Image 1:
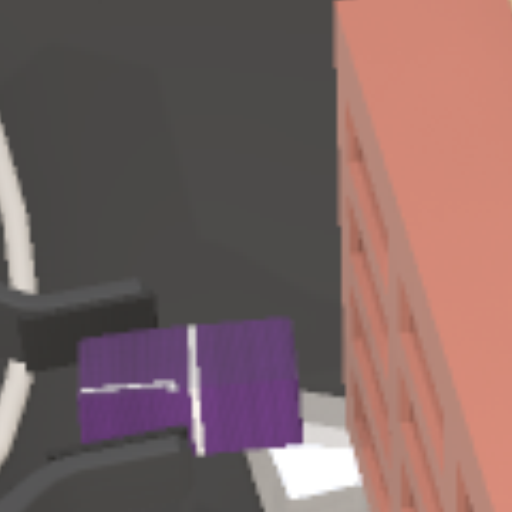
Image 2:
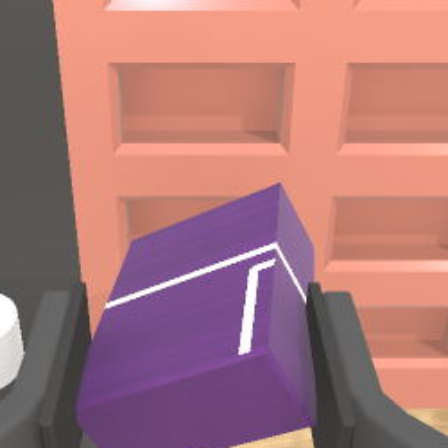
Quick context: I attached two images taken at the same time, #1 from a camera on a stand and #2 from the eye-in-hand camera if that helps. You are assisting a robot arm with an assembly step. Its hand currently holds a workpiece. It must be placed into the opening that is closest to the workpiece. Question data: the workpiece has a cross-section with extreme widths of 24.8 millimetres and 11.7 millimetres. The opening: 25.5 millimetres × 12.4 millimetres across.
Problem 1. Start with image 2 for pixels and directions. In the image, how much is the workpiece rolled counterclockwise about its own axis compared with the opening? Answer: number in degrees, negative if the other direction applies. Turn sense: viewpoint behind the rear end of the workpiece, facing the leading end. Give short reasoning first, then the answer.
Across its leading end, its midline runs from (154, 267) to (294, 214)
Matched to the opening, that would run from (143, 236) to (301, 247)
So it's rolled about 28° counterclockwise
So: +28
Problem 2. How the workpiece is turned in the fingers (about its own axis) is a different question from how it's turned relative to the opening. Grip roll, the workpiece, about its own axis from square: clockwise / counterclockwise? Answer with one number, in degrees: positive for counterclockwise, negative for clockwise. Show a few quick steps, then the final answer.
Across its leading end, its midline runs from (154, 267) to (294, 214)
Square in the fingers, that would run from (143, 236) to (301, 248)
So it's rolled about 28° counterclockwise
So: +28
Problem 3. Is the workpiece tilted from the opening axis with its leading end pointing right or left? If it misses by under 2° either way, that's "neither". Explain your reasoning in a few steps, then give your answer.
Leading end at (221, 241)
30 mm back along its center line: (193, 385)
If it were straight, that would be at (229, 384)
The difference has a component of 36.7 px left
At about 8.85 px/mm, that's 36.7 / 8.85 = 4.1 mm
Its rear end leans asin(4.1 / 30) = 8° that way, so its leading end points right
So: Right
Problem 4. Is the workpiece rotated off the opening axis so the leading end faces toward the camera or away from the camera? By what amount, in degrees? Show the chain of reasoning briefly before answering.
Leading end at (221, 241)
30 mm back along its center line: (193, 385)
If it were straight, that would be at (229, 384)
The difference has a component of 2.1 px away from the camera
At about 6.55 px/mm, that's 2.1 / 6.55 = 0.3 mm
Its rear end leans asin(0.3 / 30) = 1° that way, so its leading end points toward the camera
So: 1° toward
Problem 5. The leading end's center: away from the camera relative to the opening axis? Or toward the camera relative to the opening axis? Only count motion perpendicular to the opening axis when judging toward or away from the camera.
Toward
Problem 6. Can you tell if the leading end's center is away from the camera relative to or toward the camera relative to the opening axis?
Toward
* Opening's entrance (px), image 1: (369, 375)
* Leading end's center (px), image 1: (297, 379)
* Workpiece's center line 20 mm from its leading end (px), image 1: (174, 390)
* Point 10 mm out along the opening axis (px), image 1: (310, 387)
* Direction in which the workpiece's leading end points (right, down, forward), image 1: [0.99, -0.08, 0.07]
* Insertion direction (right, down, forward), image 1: [0.97, -0.18, 0.17]
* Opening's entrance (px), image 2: (200, 235)
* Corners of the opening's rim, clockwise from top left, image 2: (124, 203), (277, 203), (273, 265), (128, 265)
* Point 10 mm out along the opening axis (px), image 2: (201, 268)
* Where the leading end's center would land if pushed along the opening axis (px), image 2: (219, 201)
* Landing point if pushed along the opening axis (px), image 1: (373, 365)
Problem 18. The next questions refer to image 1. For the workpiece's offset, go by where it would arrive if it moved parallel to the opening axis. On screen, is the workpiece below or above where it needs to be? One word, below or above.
above
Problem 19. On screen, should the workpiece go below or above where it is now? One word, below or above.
below
